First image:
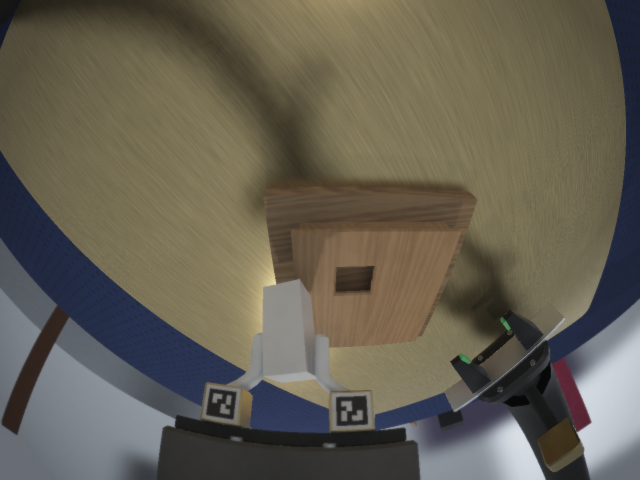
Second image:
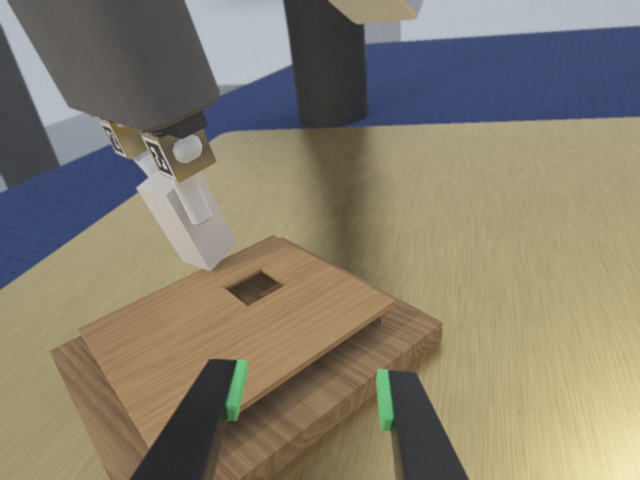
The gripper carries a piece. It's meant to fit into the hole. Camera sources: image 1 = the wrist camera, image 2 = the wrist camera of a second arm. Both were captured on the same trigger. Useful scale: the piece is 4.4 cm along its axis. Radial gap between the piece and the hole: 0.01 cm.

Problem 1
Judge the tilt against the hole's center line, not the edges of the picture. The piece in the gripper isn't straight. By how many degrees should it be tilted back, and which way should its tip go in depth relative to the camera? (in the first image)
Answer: 14°, tip away from the camera
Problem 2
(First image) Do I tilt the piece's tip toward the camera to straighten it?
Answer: No.
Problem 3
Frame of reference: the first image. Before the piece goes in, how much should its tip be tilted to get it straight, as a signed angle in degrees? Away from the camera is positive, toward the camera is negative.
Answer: +14°
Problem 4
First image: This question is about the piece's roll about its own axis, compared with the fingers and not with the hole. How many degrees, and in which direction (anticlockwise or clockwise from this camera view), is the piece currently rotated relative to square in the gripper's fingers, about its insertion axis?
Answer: 14°, anticlockwise
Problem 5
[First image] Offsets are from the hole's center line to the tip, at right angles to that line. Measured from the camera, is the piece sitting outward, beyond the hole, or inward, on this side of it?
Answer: Outward
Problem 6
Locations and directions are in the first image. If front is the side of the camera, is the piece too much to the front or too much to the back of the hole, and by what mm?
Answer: Too much to the back, 1.4 mm.
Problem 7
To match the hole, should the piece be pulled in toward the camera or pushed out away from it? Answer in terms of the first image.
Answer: Pulled in
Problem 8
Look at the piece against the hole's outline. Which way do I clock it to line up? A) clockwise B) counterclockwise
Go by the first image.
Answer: A
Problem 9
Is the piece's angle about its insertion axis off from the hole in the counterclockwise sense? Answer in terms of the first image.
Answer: Yes.
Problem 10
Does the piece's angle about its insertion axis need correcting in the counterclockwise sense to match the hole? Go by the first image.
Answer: No.
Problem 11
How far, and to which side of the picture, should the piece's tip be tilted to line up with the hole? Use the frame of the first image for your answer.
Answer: 4° to the right
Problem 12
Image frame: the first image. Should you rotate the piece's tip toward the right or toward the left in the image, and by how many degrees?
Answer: Toward the right, 4°
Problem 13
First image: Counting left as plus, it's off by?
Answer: 34.9 mm
